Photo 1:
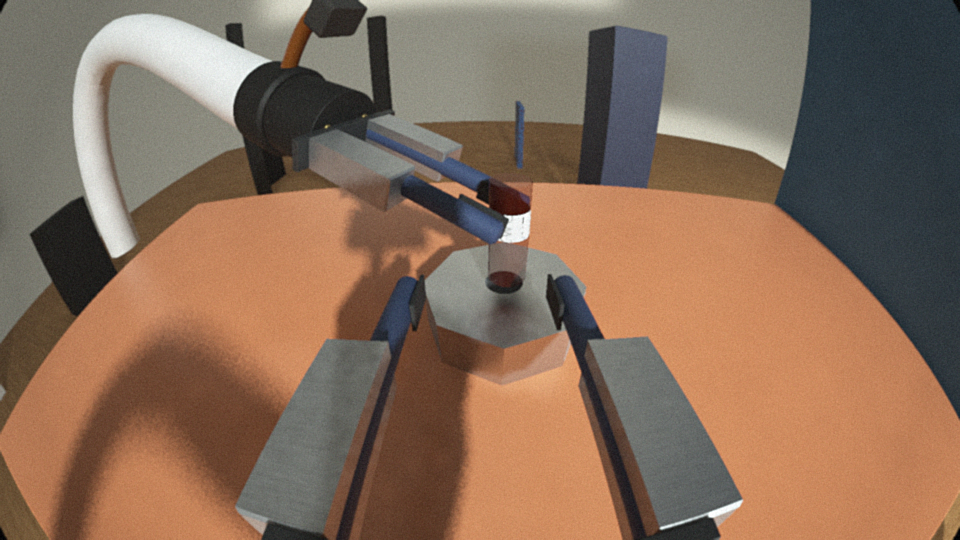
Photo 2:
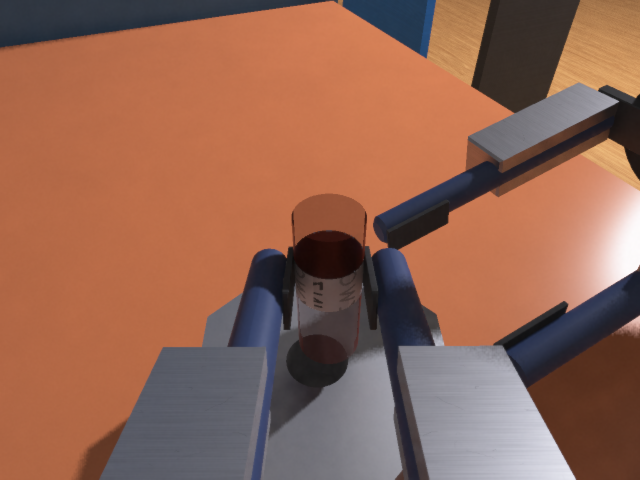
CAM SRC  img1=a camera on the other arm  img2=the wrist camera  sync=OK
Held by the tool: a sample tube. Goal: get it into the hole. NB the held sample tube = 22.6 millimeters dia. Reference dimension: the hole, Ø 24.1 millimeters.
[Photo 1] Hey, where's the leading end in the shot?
[506, 276]
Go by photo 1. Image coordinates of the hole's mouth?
[504, 281]
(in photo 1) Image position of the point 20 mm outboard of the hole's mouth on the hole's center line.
[504, 255]
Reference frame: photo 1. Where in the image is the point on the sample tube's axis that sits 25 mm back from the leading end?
[508, 241]
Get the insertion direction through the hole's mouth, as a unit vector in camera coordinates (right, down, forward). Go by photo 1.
[0.01, 0.81, 0.58]
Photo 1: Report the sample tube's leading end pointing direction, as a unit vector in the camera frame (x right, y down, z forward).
[0.00, 0.82, 0.57]
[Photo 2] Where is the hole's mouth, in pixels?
[317, 359]
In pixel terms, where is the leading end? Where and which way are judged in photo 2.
[328, 340]
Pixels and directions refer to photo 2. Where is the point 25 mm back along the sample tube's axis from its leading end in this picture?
[328, 297]
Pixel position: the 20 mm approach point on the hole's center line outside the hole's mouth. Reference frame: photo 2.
[317, 328]
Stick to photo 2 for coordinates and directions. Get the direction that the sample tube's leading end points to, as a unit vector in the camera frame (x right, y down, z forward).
[0.01, 0.74, 0.67]
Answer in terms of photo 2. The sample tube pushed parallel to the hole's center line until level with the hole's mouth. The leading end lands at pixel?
[328, 352]
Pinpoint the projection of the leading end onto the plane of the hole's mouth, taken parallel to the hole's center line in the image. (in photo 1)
[506, 287]
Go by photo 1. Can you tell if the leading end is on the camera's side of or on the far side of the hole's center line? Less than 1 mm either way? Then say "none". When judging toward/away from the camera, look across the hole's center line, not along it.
camera's side
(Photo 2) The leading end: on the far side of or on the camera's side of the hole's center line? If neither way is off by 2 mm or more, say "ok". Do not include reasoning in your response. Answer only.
far side
